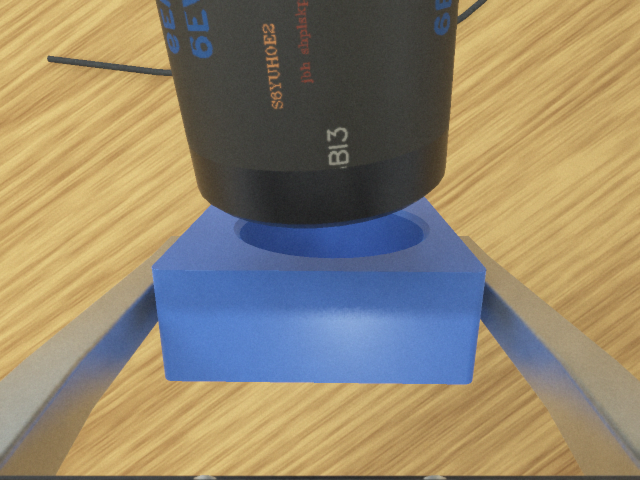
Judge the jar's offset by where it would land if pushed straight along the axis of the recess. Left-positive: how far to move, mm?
-3.1 mm
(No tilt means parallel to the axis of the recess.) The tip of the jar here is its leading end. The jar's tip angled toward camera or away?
away
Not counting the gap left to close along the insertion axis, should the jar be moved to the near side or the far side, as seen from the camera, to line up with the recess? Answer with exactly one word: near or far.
far
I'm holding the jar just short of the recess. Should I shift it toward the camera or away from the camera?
I should shift it away from the camera.
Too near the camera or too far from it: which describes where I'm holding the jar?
Too near the camera.
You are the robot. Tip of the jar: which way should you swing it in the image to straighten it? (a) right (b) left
b
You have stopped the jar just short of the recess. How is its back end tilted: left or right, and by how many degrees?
Left, 3.8°
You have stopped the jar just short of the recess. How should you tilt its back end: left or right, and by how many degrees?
Right, 3.8°
